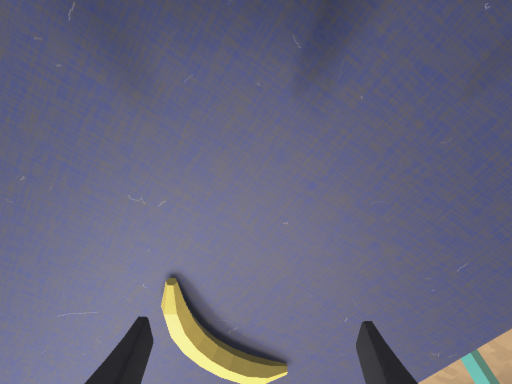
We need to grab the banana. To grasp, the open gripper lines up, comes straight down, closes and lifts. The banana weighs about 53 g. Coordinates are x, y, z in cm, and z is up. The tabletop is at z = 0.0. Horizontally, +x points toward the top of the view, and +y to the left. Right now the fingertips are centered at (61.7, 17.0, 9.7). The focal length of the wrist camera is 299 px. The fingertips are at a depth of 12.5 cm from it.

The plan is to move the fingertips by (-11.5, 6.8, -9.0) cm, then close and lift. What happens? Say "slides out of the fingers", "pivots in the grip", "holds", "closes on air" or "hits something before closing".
holds

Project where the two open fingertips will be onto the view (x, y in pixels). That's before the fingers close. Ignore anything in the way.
(128, 321) and (228, 323)
